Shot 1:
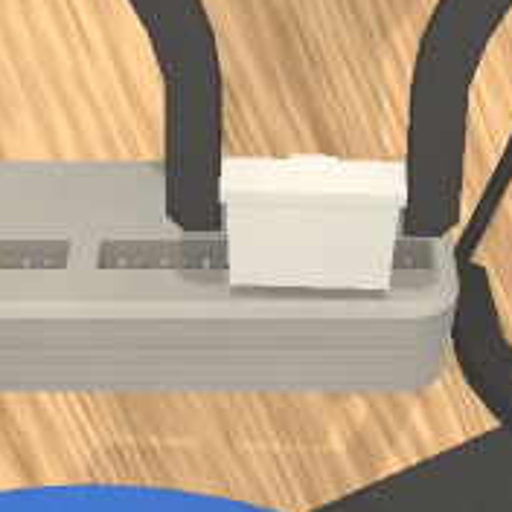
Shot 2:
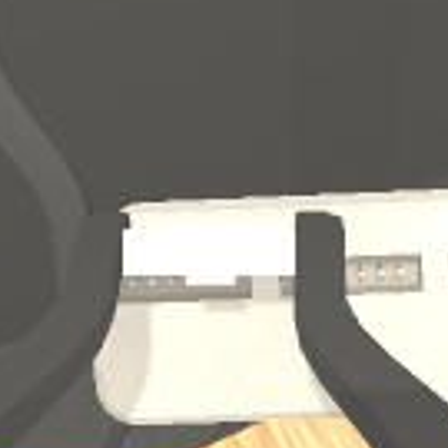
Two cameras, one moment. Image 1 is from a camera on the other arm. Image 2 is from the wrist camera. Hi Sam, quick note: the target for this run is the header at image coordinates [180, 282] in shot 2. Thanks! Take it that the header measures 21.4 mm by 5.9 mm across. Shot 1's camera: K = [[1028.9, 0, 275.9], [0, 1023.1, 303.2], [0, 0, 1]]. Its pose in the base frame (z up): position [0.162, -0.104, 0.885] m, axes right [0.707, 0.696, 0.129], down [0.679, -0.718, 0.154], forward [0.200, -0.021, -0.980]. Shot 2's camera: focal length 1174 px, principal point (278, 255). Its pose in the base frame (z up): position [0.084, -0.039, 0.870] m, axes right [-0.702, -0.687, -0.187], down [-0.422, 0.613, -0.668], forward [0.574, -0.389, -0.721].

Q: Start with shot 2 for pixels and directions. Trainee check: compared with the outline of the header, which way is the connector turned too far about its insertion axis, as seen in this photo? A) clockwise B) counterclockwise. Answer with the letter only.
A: A

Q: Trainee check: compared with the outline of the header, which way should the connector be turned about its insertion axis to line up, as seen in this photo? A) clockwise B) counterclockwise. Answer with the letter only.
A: B

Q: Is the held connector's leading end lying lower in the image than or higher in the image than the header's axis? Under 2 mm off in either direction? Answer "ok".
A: Higher

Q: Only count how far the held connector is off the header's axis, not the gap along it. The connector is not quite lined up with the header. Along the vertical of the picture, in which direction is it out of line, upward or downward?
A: Upward

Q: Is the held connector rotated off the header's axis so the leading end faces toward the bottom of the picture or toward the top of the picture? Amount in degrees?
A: Down, 2 deg

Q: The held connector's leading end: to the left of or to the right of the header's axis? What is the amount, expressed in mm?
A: Right, 6.4 mm

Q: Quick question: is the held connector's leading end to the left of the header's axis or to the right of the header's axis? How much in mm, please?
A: Right, 6.4 mm

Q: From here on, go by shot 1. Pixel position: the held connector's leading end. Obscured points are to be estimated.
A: (309, 273)

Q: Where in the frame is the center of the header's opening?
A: (355, 254)

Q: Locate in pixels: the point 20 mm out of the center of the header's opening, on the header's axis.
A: (364, 143)

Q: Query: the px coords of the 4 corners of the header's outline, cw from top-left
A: (279, 239), (428, 239), (433, 269), (279, 269)

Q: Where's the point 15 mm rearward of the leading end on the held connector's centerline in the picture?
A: (312, 192)

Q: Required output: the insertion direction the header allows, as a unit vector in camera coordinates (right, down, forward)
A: [0.00, 0.67, 0.74]

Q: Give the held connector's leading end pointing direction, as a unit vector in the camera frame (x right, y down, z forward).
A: [0.00, 0.65, 0.76]

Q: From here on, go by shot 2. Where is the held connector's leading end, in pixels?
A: (220, 239)

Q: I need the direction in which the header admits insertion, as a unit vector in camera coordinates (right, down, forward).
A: [0.04, -0.15, 0.99]

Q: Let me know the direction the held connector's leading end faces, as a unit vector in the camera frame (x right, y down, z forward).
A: [0.04, -0.11, 0.99]

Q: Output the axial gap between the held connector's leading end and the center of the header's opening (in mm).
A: 3.0 mm

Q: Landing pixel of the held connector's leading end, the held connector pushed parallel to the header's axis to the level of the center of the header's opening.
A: (222, 237)

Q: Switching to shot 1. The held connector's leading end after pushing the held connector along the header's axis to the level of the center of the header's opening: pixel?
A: (308, 288)

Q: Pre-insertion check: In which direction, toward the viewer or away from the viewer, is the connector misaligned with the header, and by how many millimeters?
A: Toward the viewer, 7.2 mm

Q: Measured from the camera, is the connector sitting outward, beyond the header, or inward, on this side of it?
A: Inward
